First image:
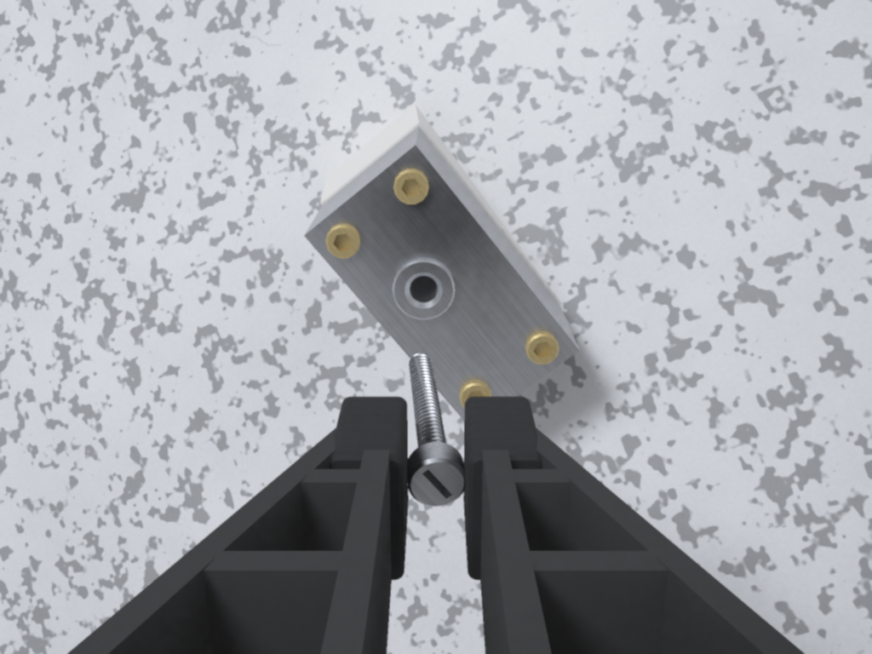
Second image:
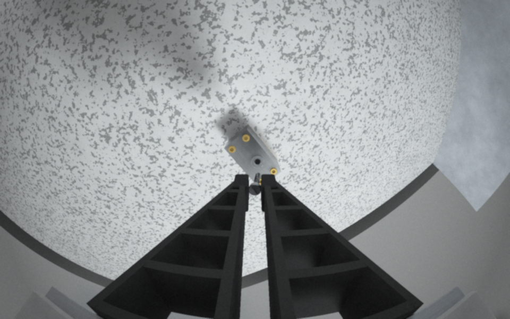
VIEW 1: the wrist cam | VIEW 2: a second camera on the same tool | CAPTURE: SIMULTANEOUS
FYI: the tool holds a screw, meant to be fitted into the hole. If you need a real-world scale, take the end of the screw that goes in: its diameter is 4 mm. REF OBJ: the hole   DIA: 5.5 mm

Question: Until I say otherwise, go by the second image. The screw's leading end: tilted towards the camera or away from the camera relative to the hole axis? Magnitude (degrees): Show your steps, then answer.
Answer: If it were straight, the screw would be seen about 24° from end-on
It's seen about 17° from end-on
Its tail end leans 24 - 17 = 7° towards the camera, so its leading end points away from the camera
Answer: 7 degrees away
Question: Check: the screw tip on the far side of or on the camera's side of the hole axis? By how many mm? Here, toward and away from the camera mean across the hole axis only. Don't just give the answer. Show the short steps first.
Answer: The second image: leading end at [258, 174], hole at [257, 162]
The first image: leading end at [420, 363], hole at [423, 290]
Let g be the gap along the axis, d the offset away from the second image's camera, and s the offset to the right in the second image
s ≈ 0.1 mm
In the second image it looks 9.8 mm out along the axis: 0.34 g + 0.94 d = 9.8
In the first image it looks 11.6 mm out along the axis: 0.29 g - 0.95 d + 0.09 s = 11.6
Solving: g = 33.9 mm, d = -1.8 mm
Answer: 1.8 mm to the camera's side
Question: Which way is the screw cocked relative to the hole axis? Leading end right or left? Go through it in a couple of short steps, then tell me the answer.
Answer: Leading end at [258, 174]
30 mm back along its center line: [255, 188]
If it were straight, that would be at [258, 194]
The difference has a component of 3.6 px left
At about 1.61 px/mm, that's 3.6 / 1.61 = 2.2 mm
Its tail end leans asin(2.2 / 30) = 4° that way, so its leading end points right
Answer: right
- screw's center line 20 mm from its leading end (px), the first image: [430, 430]
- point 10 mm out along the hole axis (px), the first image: [422, 305]
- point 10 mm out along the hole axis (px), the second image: [257, 166]
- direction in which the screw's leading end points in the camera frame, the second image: [0.08, -0.20, 0.98]
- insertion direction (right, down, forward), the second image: [0.00, -0.32, 0.95]
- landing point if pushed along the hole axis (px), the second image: [257, 160]
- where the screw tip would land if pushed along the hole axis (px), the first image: [423, 299]
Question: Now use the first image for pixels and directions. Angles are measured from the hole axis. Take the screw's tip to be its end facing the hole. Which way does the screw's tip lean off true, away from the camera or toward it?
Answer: Toward
